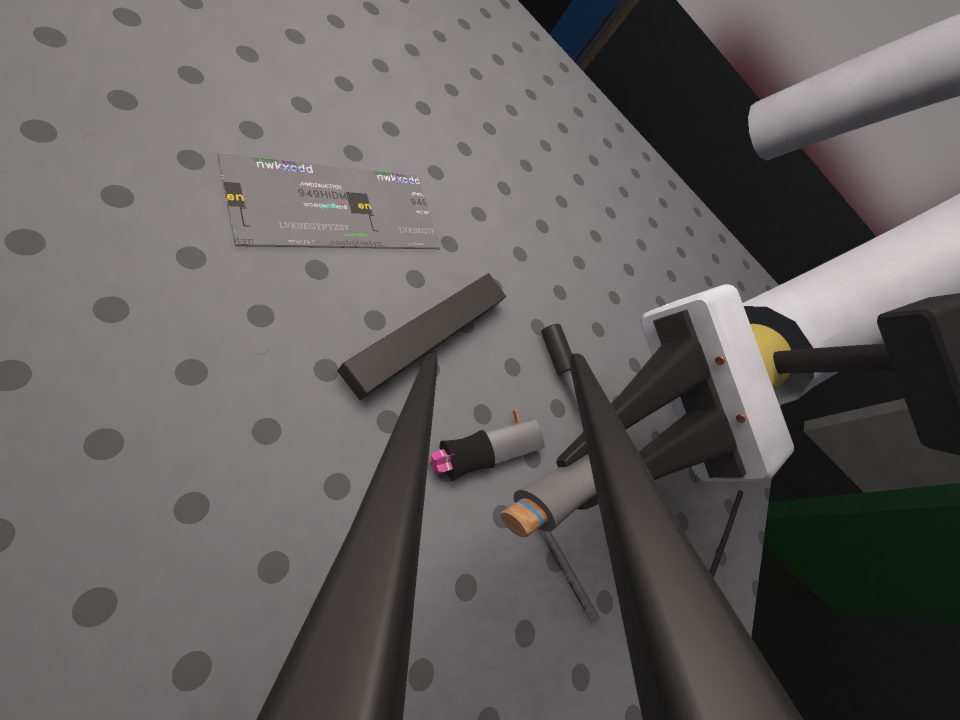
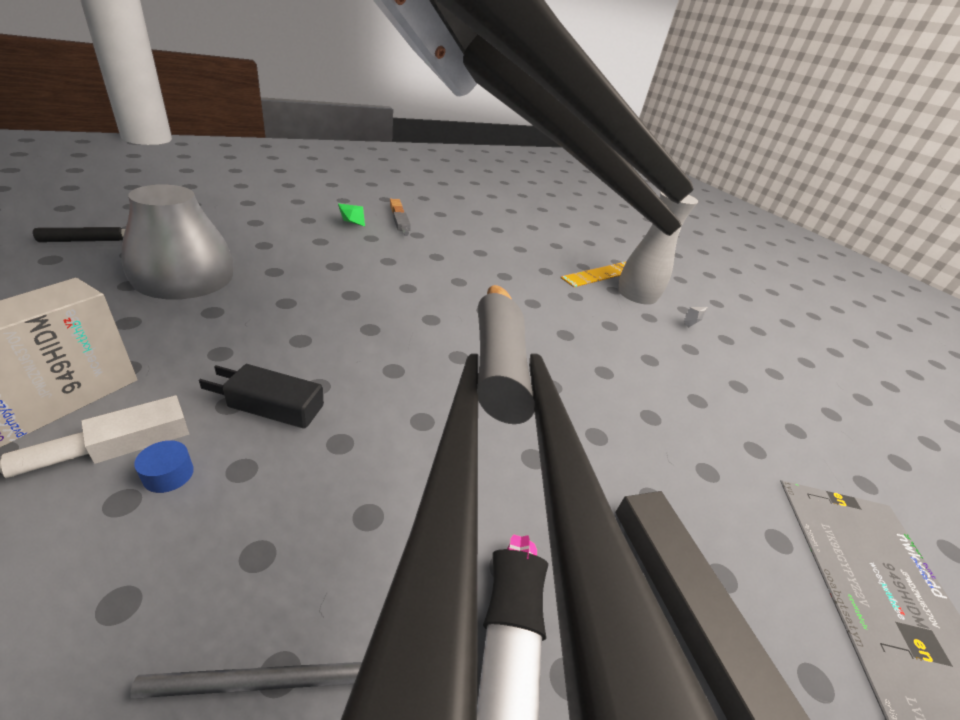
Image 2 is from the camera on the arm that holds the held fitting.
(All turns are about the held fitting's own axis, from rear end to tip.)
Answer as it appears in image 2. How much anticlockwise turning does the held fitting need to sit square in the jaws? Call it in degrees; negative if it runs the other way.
-31
